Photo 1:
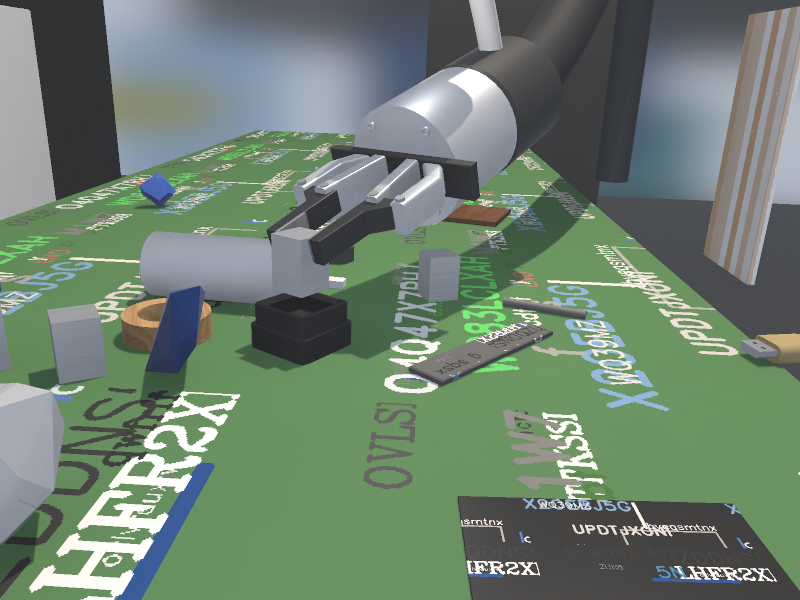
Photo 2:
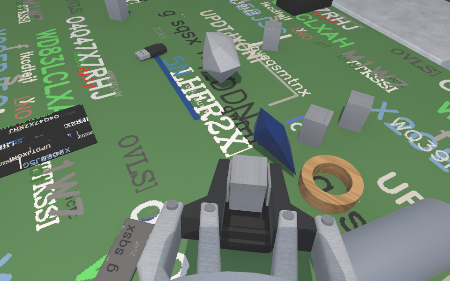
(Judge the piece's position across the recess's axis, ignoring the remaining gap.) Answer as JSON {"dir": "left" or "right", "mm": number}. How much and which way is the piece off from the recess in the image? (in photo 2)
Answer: {"dir": "left", "mm": 2.0}
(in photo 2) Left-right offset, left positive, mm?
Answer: 2.0 mm
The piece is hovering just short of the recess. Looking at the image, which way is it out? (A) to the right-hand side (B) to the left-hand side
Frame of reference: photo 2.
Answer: B
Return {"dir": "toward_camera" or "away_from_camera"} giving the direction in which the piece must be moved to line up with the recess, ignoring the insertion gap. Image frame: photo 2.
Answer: {"dir": "toward_camera"}
